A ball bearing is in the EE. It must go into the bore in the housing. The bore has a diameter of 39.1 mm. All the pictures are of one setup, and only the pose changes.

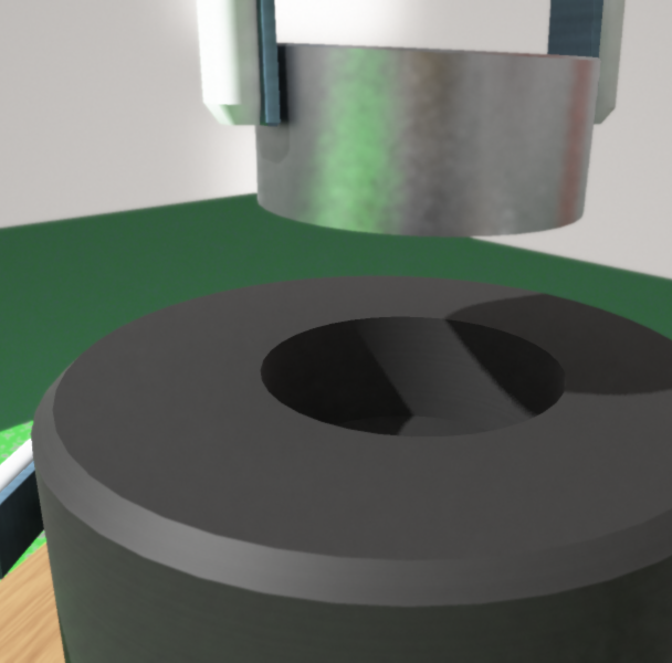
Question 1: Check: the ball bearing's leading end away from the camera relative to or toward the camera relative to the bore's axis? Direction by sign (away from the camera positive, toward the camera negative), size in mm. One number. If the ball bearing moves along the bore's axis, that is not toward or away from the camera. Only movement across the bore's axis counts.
0.0
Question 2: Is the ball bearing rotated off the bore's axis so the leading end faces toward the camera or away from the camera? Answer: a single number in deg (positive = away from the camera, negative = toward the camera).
0
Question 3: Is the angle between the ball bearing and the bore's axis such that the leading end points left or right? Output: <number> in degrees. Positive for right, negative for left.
0
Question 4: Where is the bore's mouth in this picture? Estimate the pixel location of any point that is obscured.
(414, 365)

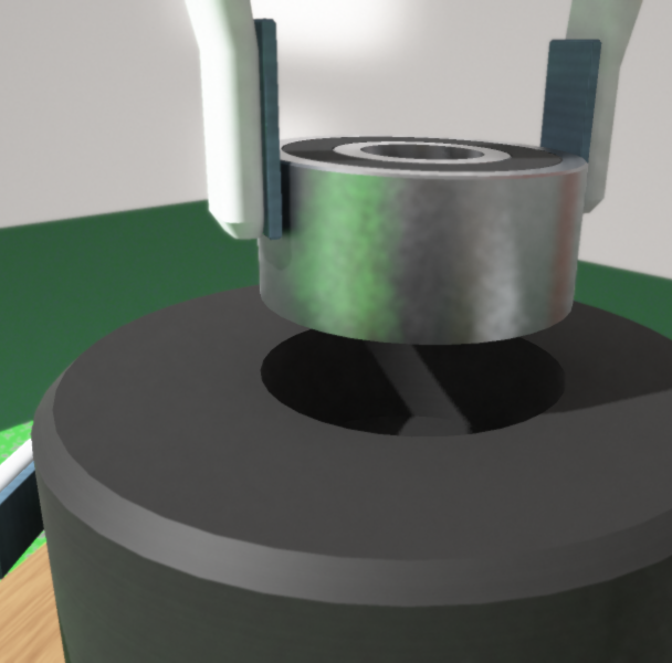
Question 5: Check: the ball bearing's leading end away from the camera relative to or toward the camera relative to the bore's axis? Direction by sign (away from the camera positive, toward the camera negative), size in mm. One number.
0.0
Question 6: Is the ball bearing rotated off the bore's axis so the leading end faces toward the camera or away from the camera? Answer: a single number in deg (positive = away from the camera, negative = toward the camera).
0
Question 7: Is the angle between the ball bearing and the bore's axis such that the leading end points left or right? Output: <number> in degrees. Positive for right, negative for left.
0
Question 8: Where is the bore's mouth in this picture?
(414, 365)

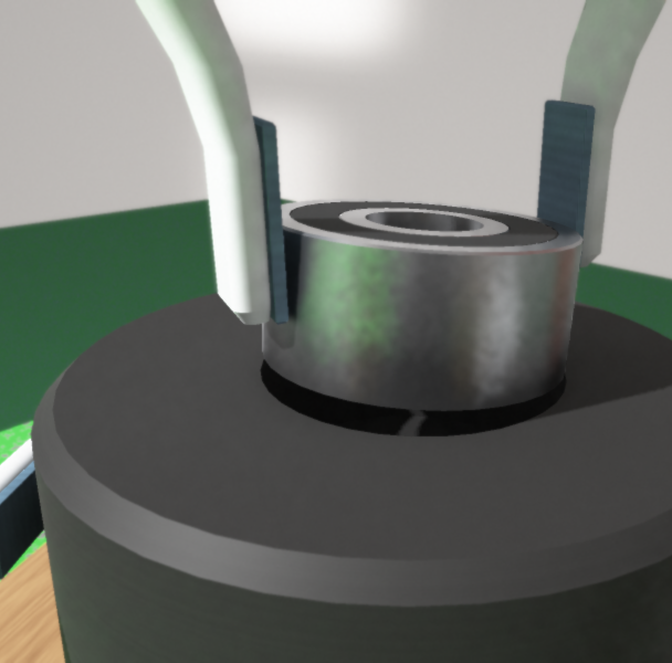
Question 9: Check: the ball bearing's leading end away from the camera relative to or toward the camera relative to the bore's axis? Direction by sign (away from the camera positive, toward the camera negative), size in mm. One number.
0.0
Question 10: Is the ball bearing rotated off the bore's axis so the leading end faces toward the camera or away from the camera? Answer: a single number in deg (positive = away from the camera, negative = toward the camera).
-3
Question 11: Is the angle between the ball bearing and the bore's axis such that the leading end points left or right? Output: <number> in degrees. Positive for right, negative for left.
-2
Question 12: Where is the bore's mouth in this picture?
(414, 365)

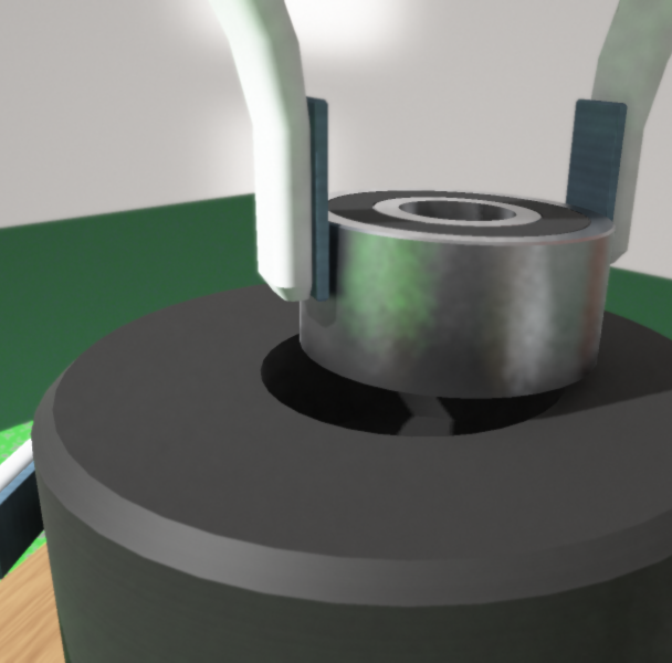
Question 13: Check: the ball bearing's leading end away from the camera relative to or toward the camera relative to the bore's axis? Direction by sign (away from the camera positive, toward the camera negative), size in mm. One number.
2.0
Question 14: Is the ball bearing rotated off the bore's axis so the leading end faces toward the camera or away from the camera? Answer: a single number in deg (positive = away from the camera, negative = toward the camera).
-2
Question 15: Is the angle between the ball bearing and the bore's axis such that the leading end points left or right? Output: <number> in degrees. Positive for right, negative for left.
-1
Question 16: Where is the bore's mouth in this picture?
(414, 365)

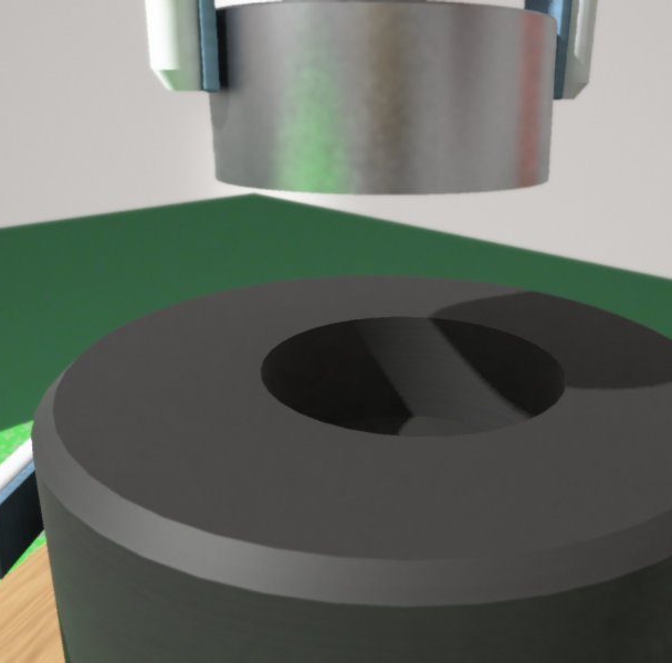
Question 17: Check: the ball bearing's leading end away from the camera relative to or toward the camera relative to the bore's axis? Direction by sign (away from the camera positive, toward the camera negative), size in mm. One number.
-0.6
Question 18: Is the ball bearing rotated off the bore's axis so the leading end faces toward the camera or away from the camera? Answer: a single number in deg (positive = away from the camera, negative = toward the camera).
-3
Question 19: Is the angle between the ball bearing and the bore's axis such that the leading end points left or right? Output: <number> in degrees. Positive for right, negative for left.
2
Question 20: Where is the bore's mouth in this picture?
(414, 365)

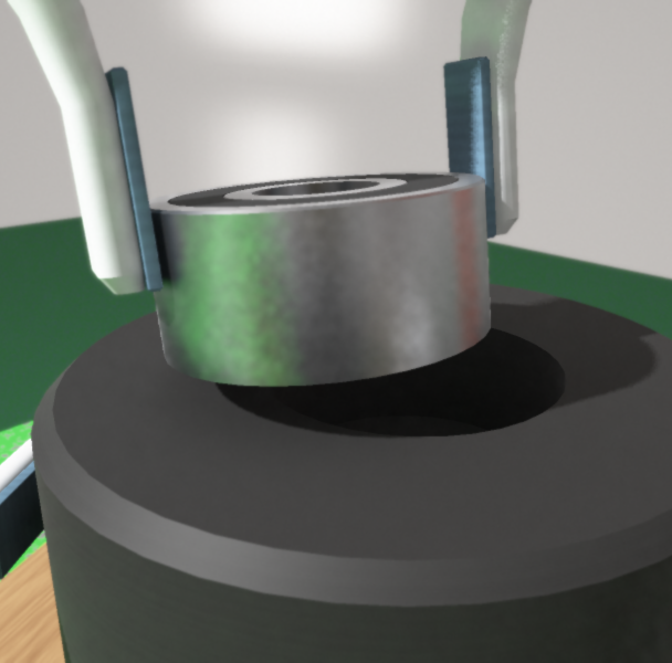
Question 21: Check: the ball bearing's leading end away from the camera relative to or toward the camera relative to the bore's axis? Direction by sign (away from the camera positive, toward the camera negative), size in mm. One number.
-4.4
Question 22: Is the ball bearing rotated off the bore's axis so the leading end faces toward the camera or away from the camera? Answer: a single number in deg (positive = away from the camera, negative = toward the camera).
-4
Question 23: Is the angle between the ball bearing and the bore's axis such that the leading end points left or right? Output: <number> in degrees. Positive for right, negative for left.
6
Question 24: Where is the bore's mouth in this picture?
(414, 365)

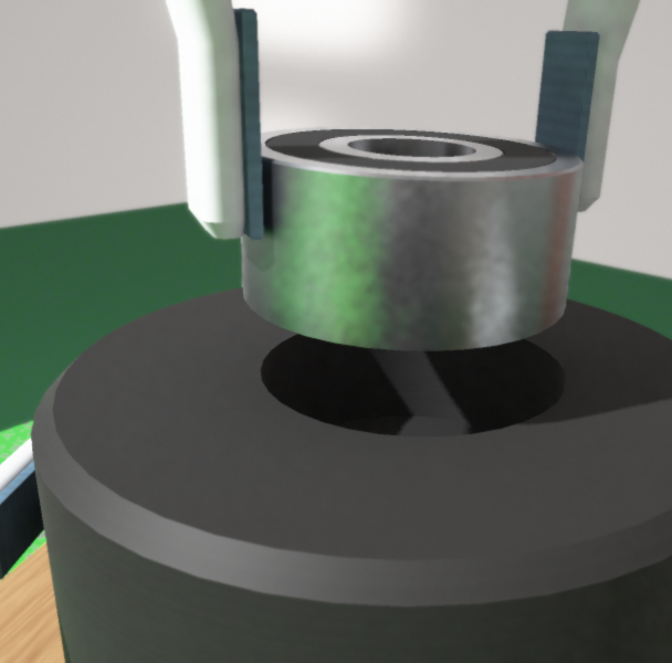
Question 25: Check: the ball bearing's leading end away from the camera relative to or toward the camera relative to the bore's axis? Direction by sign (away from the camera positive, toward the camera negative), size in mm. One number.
-2.7
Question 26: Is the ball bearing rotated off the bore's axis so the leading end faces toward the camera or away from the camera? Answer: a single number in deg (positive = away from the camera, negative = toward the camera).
1
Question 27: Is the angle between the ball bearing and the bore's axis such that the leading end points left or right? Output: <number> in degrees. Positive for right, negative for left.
-1
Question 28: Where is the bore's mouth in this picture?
(414, 365)

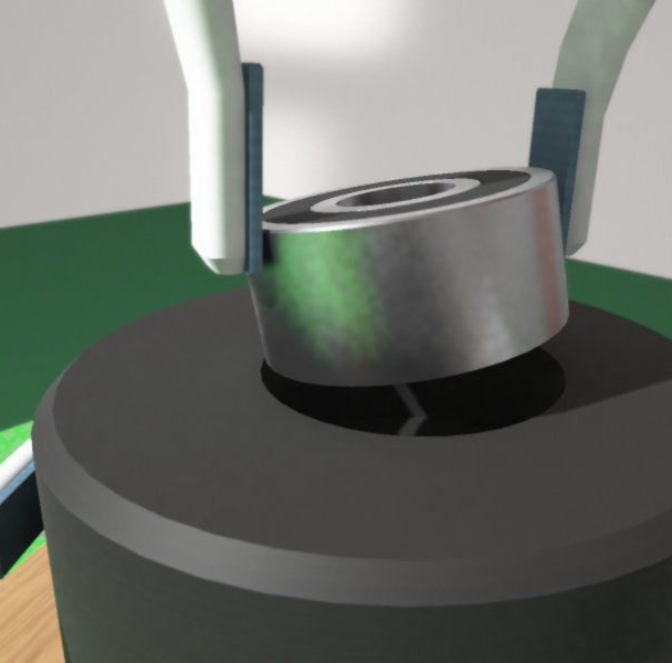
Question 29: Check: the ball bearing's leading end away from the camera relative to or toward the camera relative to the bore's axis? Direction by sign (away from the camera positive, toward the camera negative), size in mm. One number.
0.1
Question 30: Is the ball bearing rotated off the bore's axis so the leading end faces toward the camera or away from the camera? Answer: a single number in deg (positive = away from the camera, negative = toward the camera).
-2
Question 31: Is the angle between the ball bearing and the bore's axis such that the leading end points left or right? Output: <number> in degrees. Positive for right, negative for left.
11
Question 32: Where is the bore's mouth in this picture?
(414, 365)
